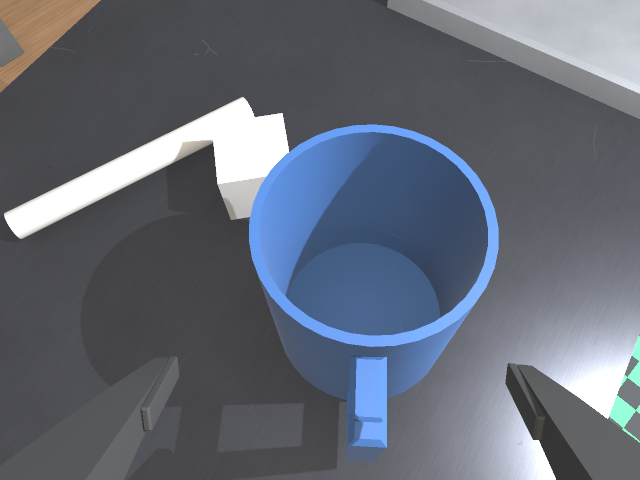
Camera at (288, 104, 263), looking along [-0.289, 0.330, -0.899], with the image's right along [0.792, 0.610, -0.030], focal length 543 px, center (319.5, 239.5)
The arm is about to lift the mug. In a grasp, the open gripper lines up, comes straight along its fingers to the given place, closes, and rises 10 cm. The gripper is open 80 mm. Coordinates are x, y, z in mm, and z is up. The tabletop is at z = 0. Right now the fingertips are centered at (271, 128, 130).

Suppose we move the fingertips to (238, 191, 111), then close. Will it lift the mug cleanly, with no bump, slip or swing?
No.
